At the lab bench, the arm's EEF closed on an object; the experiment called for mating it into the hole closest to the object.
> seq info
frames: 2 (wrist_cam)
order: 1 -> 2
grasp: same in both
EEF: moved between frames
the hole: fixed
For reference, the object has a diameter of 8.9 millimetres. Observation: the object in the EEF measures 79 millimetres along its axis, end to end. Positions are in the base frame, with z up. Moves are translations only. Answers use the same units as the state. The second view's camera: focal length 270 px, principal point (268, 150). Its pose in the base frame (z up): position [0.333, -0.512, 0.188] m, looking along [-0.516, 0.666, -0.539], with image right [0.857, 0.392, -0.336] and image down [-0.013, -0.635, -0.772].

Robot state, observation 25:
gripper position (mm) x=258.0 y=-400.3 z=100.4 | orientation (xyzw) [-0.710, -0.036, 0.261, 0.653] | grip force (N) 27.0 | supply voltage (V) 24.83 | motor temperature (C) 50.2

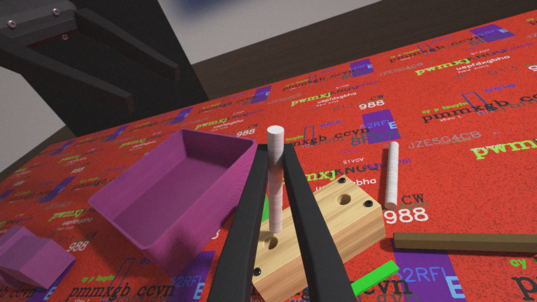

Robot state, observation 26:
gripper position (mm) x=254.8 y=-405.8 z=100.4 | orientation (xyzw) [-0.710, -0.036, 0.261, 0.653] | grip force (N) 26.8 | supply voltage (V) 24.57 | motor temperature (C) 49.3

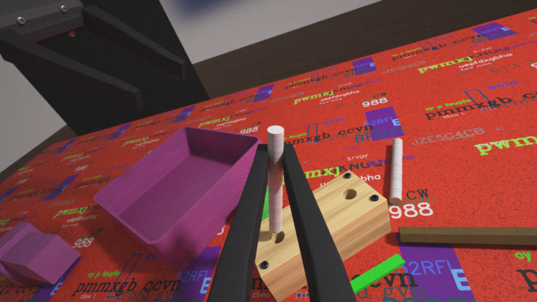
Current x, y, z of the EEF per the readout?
x=254.8 y=-405.8 z=100.4
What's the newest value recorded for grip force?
26.8 N
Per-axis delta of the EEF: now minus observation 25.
x=-3.2 y=-5.5 z=0.0
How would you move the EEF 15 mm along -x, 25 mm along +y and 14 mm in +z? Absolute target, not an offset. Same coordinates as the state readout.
x=239.8 y=-380.8 z=114.4
